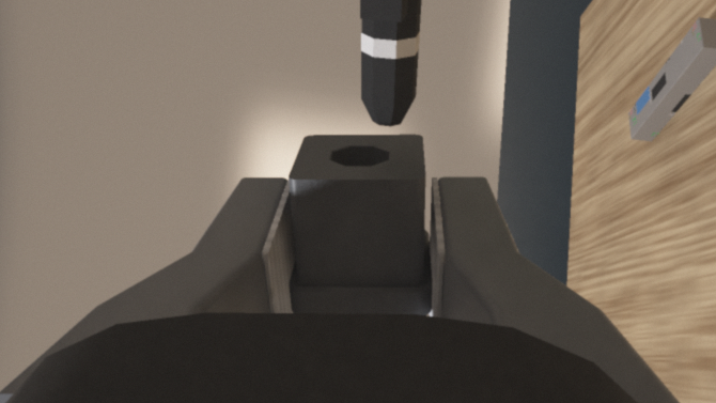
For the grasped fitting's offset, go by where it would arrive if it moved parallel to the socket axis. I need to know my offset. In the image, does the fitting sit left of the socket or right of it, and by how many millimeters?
Right of it, 4.6 mm

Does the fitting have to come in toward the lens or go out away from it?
in

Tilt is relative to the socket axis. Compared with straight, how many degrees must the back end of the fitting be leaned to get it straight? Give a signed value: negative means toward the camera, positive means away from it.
+5°

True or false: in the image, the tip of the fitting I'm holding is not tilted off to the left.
False
